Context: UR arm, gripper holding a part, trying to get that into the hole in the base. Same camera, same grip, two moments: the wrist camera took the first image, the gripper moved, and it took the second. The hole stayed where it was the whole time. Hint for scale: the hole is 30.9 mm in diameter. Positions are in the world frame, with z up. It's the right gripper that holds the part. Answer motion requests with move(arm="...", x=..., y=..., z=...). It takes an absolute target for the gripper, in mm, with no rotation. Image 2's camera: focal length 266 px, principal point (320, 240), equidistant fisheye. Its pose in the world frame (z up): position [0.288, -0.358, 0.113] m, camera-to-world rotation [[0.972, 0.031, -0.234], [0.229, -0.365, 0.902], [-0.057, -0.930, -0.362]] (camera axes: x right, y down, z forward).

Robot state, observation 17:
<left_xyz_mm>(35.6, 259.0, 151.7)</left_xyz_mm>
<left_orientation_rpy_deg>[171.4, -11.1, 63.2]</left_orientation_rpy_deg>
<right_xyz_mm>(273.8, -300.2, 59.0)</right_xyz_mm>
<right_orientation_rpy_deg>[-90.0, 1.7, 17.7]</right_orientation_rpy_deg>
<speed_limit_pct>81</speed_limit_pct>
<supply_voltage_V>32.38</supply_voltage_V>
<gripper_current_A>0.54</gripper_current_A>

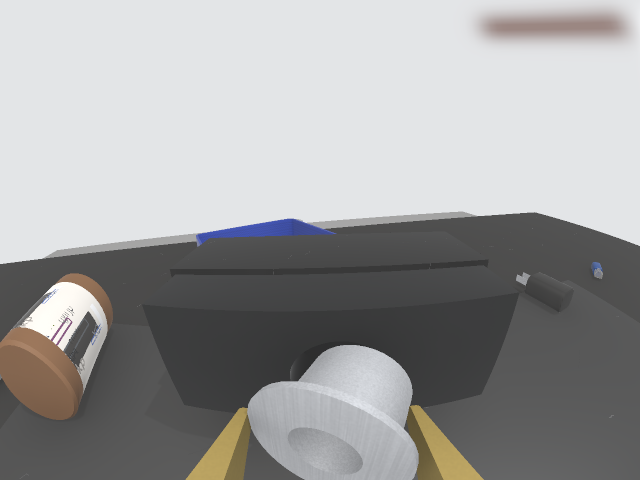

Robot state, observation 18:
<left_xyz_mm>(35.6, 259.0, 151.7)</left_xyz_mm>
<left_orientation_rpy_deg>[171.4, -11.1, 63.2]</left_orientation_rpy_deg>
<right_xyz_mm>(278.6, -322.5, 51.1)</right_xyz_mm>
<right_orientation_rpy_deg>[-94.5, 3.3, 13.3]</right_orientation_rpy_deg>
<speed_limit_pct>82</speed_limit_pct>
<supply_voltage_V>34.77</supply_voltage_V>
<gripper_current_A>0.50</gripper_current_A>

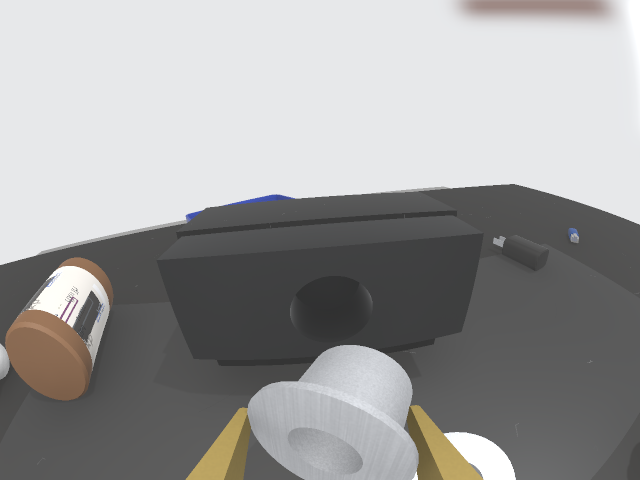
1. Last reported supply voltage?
34.77 V
